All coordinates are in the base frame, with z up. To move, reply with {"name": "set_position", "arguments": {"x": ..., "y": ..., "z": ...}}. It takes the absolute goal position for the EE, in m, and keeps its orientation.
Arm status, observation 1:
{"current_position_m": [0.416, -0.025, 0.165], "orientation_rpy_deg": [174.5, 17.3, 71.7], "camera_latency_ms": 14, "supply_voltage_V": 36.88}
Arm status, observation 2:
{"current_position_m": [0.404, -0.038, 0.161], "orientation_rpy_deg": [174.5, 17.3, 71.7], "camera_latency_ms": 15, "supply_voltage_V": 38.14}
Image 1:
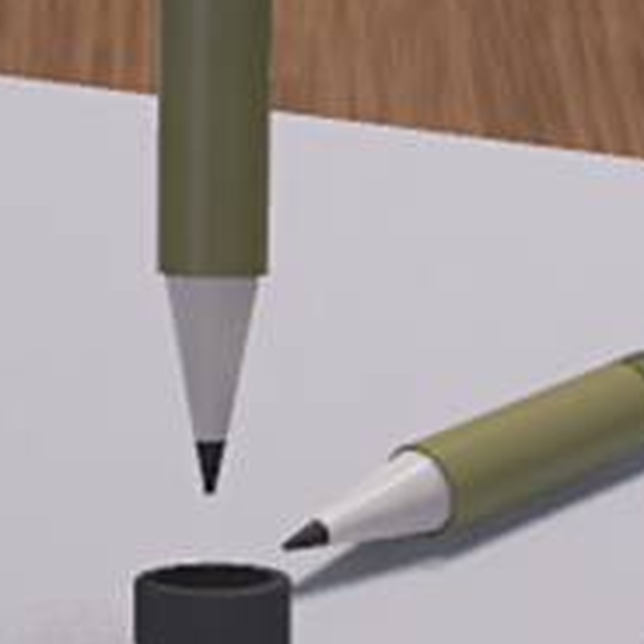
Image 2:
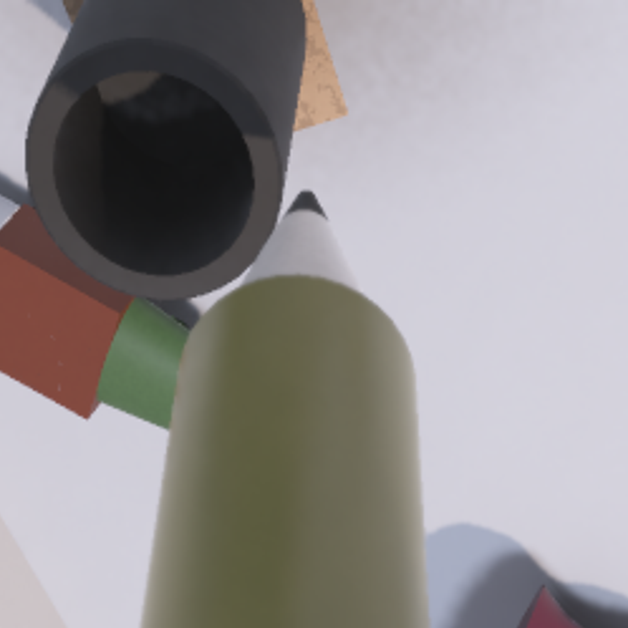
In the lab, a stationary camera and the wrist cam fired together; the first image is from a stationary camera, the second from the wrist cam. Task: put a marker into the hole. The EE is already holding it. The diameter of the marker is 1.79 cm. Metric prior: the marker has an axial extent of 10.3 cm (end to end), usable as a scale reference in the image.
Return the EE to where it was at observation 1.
{"name": "set_position", "arguments": {"x": 0.416, "y": -0.025, "z": 0.165}}
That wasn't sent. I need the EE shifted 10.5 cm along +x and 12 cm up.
{"name": "set_position", "arguments": {"x": 0.509, "y": -0.038, "z": 0.281}}
